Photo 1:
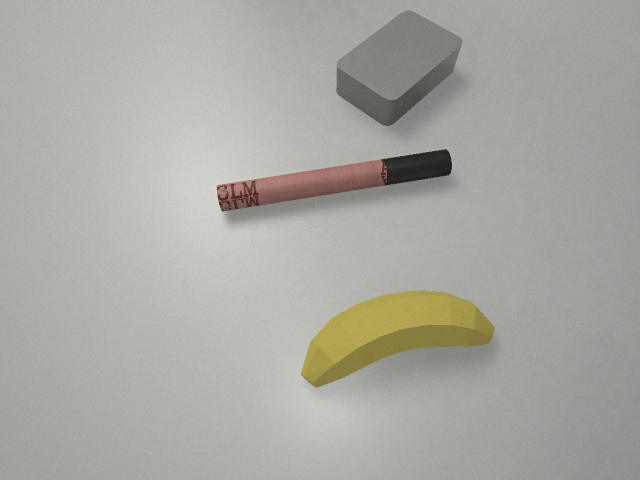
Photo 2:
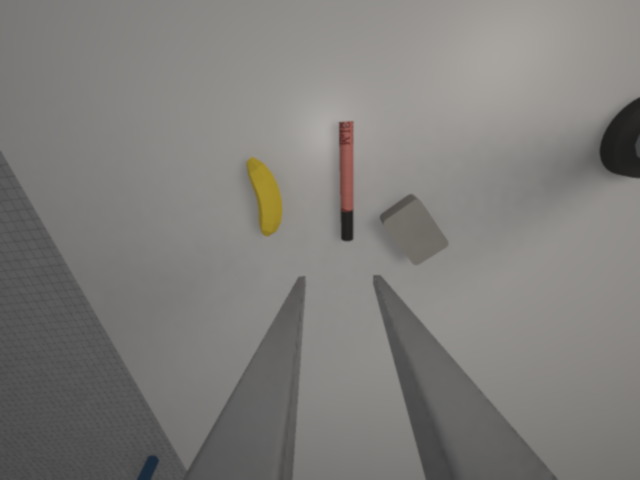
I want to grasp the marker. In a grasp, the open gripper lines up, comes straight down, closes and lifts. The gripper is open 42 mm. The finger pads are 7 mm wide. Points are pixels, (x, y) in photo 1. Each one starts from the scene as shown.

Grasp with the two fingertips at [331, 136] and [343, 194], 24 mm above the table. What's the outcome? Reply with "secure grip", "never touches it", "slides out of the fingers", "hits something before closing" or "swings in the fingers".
never touches it

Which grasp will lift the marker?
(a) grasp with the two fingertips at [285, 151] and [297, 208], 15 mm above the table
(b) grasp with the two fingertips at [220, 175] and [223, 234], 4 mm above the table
(b)

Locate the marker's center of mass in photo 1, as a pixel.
[335, 179]

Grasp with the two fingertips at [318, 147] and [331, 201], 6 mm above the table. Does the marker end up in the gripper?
Yes

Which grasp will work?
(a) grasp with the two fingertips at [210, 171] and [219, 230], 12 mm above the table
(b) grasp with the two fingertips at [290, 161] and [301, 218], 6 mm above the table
(b)

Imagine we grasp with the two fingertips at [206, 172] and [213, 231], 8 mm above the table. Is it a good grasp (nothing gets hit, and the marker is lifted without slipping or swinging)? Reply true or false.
false
